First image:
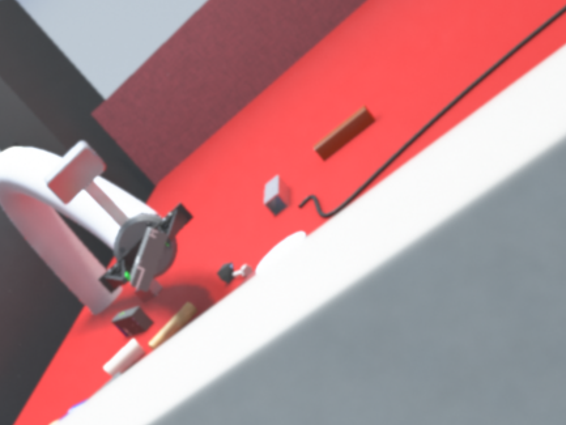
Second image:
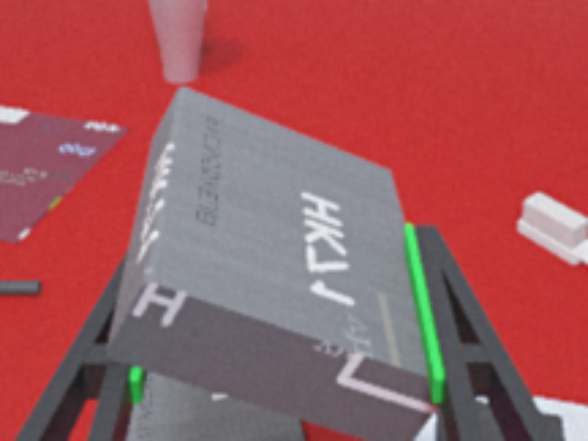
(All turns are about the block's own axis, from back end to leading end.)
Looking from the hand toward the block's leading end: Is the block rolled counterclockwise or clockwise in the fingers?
clockwise
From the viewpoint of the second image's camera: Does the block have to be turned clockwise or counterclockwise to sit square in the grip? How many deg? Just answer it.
counterclockwise, 27°
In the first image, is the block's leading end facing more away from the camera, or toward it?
toward
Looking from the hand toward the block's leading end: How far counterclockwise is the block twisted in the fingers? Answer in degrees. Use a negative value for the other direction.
-27
